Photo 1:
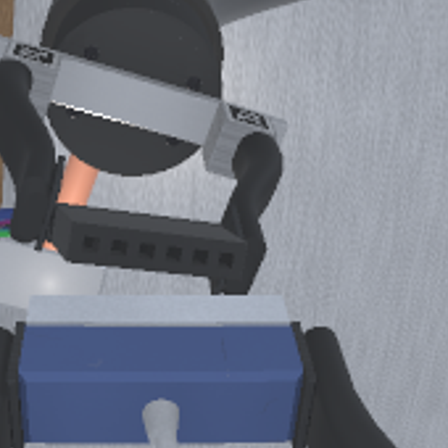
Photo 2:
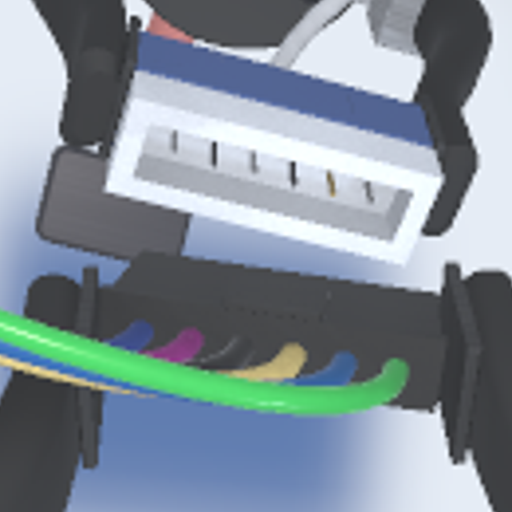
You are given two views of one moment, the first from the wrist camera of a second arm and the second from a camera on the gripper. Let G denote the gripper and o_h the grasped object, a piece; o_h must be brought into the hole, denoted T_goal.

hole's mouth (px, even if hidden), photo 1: (156, 330)
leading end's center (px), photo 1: (160, 252)
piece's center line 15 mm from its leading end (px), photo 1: (140, 236)
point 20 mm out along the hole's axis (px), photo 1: (152, 275)
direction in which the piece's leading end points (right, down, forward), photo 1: [0.25, 0.23, -0.94]
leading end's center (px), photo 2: (286, 302)
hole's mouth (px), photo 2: (274, 185)
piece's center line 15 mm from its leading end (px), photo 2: (272, 339)
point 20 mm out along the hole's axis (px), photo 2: (281, 264)
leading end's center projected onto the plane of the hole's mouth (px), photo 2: (278, 206)
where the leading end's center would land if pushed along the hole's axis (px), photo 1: (165, 315)
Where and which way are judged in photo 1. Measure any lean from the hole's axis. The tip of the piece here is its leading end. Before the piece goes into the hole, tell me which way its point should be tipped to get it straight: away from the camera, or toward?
Away
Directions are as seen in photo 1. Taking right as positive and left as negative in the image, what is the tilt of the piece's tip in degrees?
16°
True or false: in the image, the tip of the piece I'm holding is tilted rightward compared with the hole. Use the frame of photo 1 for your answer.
True
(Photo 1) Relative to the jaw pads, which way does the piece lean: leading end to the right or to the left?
right
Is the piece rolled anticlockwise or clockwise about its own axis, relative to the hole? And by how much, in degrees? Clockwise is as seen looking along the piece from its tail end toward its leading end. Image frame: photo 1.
anticlockwise, 12°
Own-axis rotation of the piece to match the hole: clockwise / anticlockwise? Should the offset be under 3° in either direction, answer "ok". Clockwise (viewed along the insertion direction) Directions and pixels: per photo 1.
clockwise
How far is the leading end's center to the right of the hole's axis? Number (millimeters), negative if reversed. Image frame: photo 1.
1.9
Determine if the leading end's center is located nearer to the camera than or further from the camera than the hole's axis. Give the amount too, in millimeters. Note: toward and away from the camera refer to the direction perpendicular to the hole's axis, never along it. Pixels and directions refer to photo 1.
nearer, 3.2 mm
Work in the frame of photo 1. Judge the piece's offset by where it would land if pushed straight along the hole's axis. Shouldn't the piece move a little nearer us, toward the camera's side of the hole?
No
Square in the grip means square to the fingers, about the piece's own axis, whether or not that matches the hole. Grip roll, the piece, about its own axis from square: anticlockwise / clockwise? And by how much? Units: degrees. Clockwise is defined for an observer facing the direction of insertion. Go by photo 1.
clockwise, 6°
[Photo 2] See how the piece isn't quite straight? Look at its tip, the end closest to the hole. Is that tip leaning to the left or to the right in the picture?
Right
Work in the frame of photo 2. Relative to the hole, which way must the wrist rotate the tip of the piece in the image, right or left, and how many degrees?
Left, 8 degrees
